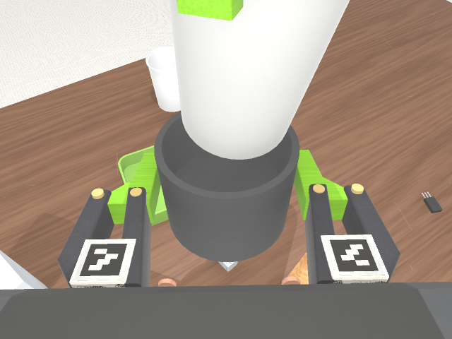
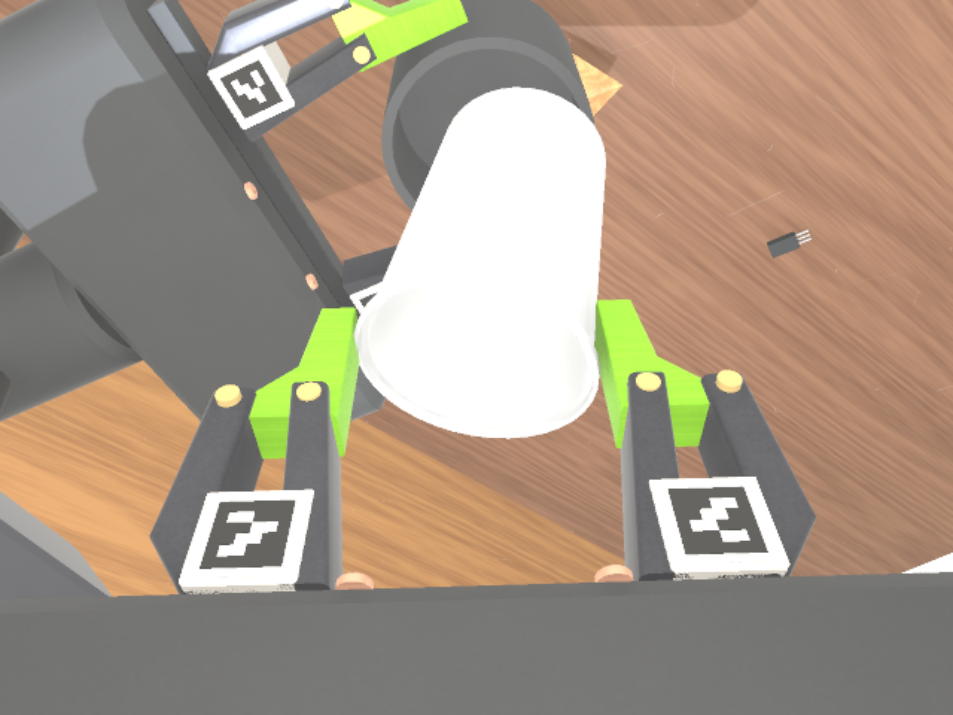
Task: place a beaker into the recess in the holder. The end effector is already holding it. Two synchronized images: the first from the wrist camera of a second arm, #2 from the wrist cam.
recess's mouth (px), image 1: [226, 142]
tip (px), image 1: [235, 113]
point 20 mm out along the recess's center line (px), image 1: [226, 103]
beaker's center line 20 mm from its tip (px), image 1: [241, 79]
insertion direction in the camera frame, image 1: [0.01, 0.69, 0.73]
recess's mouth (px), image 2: [488, 148]
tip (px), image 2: [523, 162]
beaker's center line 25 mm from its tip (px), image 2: [509, 221]
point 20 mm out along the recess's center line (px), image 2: [490, 181]
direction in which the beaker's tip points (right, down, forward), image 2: [0.18, -0.77, 0.61]
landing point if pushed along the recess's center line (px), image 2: [521, 149]
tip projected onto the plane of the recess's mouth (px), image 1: [235, 128]
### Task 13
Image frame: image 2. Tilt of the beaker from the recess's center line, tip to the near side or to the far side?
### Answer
near side
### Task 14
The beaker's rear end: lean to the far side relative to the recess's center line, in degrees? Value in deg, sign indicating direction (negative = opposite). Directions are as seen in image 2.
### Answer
9
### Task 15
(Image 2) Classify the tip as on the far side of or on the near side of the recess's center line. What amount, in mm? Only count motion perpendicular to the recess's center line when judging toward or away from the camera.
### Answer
2 mm to the far side
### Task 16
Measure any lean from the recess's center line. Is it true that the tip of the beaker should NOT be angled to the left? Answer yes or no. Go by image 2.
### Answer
no
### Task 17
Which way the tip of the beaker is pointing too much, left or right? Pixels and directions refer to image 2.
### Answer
It points too much to the right.
